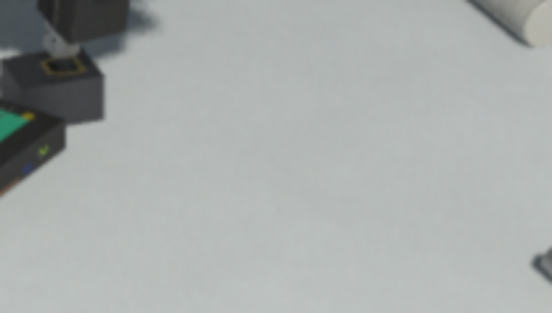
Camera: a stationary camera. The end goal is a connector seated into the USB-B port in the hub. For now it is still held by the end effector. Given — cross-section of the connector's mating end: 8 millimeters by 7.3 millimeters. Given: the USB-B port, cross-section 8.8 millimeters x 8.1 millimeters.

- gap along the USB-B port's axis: 5.6 mm
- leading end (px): (59, 48)
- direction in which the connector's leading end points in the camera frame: [-0.12, 0.63, 0.76]
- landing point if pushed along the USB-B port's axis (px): (59, 66)
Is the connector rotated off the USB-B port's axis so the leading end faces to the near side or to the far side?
far side
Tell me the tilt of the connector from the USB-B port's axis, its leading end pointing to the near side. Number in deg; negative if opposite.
-16
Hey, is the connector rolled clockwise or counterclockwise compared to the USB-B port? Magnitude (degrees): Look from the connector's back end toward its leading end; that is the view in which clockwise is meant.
Hard to tell from this view: somewhere between 16° clockwise and 26° counterclockwise. I'd look again from closer, or from another side.
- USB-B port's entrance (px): (62, 65)
